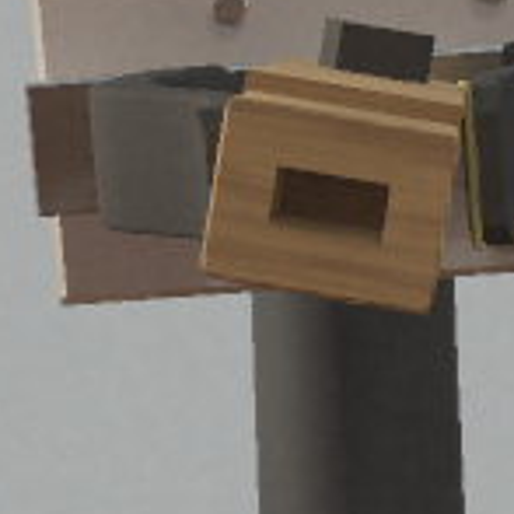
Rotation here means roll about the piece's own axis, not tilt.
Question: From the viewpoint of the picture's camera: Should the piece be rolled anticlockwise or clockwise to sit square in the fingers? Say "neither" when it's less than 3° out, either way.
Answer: Anticlockwise
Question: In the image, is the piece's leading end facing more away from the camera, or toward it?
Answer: Toward
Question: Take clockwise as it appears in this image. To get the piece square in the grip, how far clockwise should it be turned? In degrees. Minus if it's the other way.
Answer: -14.0
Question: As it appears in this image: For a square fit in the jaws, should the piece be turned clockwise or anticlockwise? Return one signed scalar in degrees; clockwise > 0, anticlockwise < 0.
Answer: -14.0
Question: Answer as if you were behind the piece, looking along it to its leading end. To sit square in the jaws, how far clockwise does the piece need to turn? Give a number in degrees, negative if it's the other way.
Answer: 14.0
